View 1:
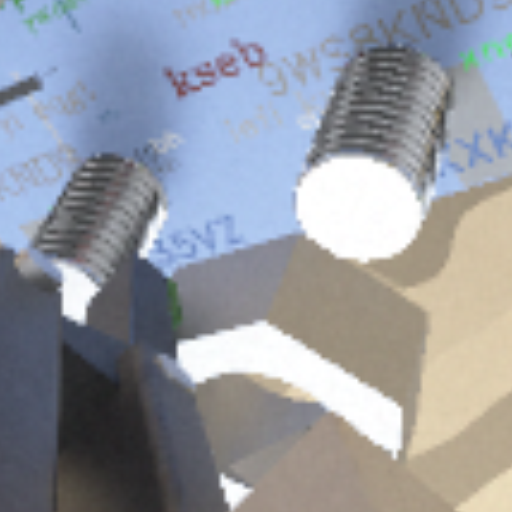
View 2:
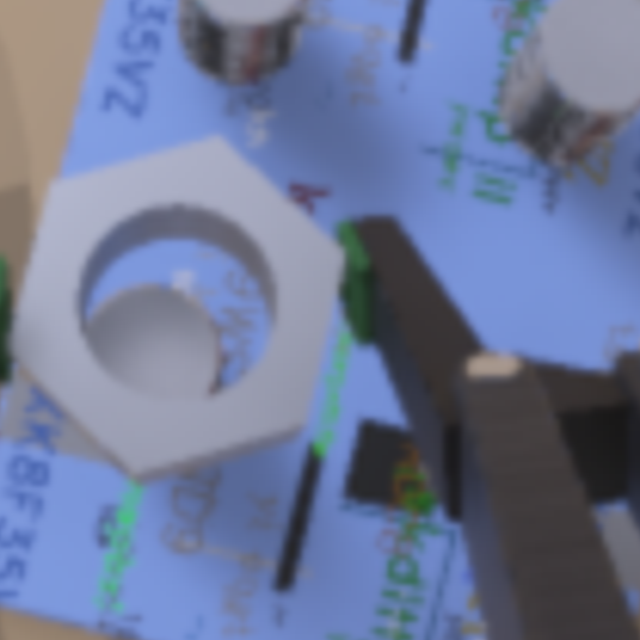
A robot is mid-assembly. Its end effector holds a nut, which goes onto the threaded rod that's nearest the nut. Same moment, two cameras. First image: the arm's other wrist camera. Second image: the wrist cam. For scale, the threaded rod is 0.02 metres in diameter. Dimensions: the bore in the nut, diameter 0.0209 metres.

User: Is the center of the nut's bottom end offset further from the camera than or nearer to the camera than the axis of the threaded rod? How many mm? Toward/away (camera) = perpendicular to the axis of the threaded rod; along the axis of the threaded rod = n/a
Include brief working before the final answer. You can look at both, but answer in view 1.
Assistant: Leading end at [297, 342], threaded rod at [357, 210]
Gap along the axis ≈ 34.0 mm
Pushed straight on, it lands at [347, 193]
Its miss has a component of 13.1 px nearer to the camera
Scale that way ≈ 5.55 px/mm
Offset = 13.1 / 5.55 = 2.4 mm
Final answer: Nearer, 2.4 mm

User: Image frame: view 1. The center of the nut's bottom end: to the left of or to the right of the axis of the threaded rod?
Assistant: Left
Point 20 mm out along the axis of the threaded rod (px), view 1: [330, 293]
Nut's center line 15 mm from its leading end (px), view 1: [267, 423]
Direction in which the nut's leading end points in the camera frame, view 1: [0.35, -0.65, 0.68]
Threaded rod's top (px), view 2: [151, 354]
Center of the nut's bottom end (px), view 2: [176, 329]
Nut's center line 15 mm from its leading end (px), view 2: [177, 305]
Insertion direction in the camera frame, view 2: [0.06, 0.19, 0.98]
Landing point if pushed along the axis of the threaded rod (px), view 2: [174, 360]
